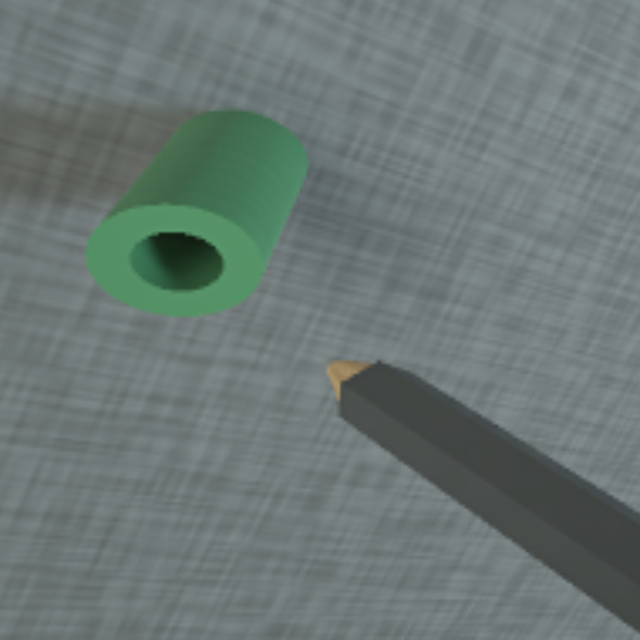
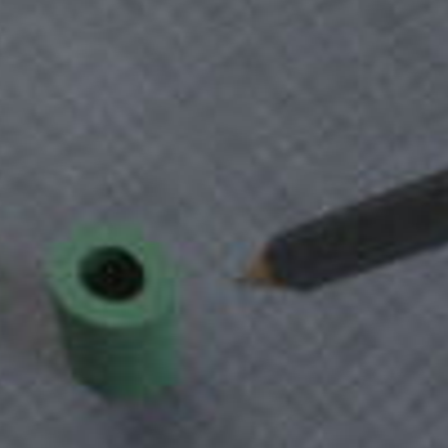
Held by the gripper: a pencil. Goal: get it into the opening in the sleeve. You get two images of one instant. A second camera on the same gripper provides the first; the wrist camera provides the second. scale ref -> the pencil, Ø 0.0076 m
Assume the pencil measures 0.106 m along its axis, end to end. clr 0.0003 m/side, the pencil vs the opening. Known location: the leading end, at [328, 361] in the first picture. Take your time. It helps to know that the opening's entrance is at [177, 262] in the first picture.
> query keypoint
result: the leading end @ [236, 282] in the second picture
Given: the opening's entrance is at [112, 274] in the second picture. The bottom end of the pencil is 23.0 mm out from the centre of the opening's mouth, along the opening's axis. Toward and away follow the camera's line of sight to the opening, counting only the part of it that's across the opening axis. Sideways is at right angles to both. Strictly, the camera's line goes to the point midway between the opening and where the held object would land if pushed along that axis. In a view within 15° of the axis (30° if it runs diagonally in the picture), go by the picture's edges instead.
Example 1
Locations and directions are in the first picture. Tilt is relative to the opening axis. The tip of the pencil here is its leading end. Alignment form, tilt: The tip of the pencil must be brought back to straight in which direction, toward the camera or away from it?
The tip must be brought back 20° toward the camera.
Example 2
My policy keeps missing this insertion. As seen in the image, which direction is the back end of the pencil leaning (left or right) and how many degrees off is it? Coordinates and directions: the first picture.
Right, 22 degrees
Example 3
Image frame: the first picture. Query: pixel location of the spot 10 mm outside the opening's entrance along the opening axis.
[153, 302]
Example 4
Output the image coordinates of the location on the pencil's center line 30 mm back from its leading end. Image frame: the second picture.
[383, 229]
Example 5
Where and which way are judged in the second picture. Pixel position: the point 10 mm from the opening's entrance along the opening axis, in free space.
[109, 246]
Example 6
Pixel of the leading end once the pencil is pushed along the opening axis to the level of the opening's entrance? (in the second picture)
[229, 340]
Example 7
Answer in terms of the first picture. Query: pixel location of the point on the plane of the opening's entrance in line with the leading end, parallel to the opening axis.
[352, 269]
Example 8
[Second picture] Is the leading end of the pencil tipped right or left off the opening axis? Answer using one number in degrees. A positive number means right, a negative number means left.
-29
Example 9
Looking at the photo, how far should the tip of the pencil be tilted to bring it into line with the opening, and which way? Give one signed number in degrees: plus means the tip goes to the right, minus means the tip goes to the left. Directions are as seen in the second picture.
29°
